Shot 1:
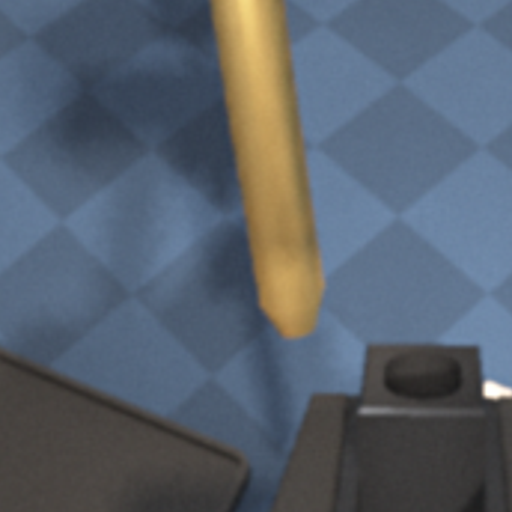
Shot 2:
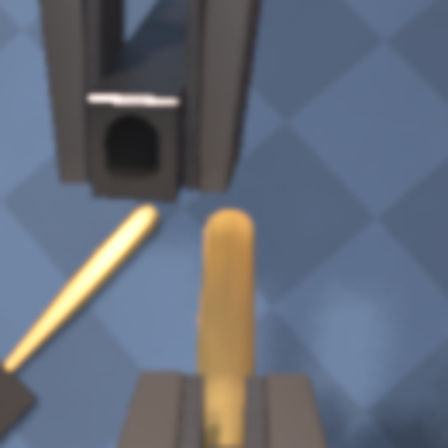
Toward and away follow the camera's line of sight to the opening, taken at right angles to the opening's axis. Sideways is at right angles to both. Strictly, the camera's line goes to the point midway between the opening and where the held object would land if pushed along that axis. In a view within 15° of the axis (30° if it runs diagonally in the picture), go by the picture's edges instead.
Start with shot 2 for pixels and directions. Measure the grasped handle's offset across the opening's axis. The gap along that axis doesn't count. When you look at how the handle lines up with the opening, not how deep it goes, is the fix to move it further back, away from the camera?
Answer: No
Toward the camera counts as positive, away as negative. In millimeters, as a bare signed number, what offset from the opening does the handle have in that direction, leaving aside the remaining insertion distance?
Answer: -5.7
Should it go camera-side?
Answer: Yes.
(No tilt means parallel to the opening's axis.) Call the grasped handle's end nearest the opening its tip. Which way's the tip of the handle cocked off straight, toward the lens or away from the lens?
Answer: Away
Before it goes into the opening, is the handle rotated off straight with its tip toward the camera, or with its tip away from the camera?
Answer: It's rotated with its tip away from the camera.
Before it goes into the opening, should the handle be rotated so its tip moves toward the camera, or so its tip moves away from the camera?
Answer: It should be rotated so its tip moves toward the camera.
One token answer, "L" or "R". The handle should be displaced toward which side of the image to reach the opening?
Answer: L
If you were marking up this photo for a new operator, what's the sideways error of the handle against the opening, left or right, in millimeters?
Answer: Right, 16.6 mm
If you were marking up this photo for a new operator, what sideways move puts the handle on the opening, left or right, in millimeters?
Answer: Left, 16.6 mm
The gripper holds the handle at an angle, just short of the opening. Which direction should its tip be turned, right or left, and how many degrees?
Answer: Right, 6 degrees
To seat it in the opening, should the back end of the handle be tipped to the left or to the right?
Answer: left
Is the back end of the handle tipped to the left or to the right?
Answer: right
